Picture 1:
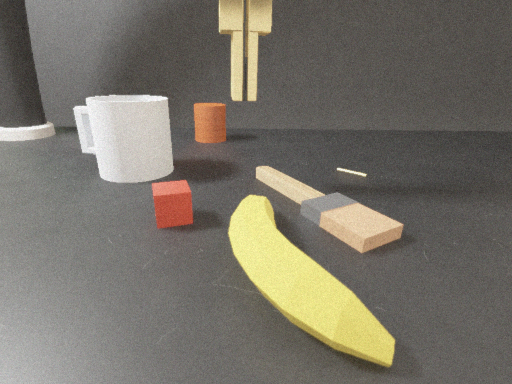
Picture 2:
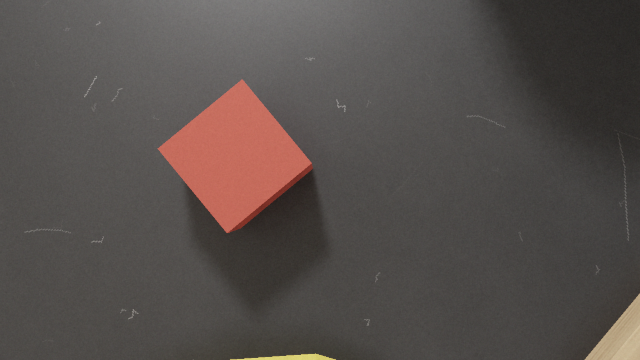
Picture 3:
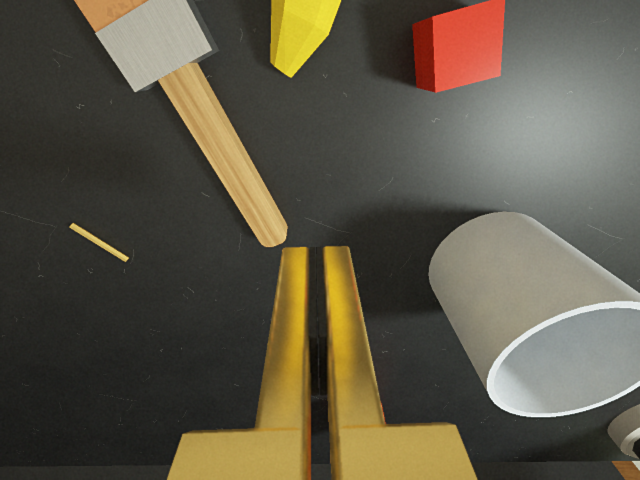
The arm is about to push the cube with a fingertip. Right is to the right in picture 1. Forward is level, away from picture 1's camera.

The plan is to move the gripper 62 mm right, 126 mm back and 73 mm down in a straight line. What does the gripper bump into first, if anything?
Nothing
